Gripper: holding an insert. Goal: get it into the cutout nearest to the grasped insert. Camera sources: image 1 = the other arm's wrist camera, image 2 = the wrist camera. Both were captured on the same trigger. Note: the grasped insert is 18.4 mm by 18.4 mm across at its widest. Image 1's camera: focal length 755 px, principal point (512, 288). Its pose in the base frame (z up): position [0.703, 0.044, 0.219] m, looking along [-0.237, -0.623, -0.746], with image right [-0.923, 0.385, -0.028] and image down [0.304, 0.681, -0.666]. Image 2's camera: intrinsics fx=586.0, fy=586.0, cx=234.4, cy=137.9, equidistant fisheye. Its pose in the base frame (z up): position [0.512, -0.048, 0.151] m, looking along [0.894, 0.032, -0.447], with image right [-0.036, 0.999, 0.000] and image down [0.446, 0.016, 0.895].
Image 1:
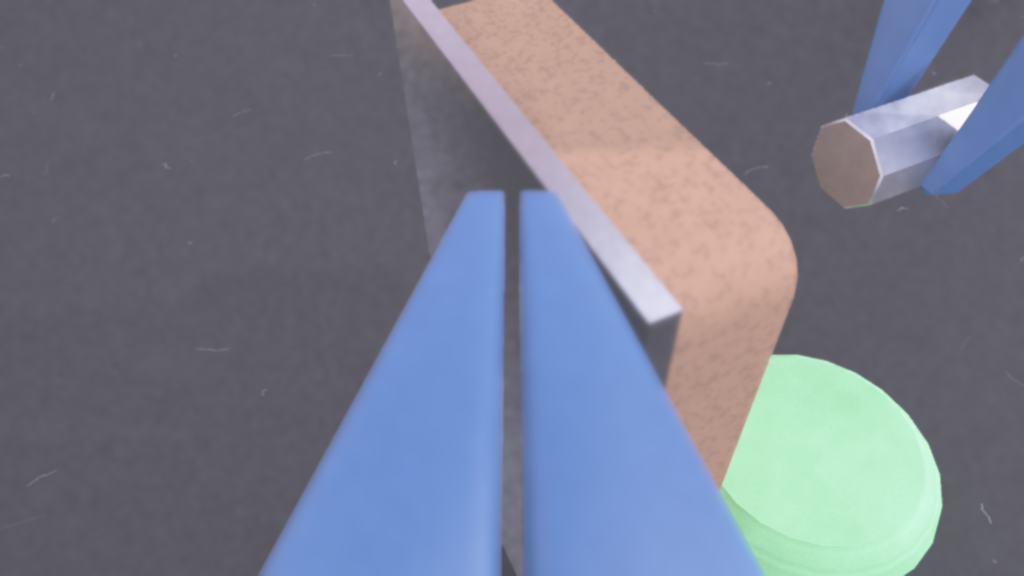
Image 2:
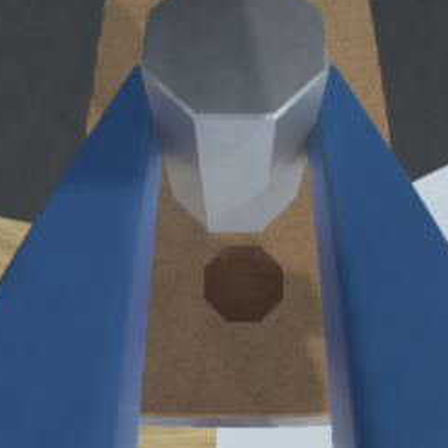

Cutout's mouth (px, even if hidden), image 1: (626, 234)
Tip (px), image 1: (844, 165)
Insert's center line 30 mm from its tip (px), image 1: (952, 126)
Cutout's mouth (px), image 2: (243, 283)
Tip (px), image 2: (234, 175)
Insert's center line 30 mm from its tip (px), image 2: (234, 65)
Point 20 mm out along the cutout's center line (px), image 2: (244, 262)
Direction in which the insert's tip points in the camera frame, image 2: [0.00, 0.45, 0.89]
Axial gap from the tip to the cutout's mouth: 53.9 mm
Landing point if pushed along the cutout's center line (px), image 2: (235, 262)
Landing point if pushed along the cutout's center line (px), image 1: (619, 247)

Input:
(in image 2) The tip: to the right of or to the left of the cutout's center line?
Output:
Left

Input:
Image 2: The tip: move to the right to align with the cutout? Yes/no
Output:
Yes

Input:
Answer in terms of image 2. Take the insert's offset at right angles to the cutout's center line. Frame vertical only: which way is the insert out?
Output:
Toward the top

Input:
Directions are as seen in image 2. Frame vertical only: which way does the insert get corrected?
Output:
Toward the bottom
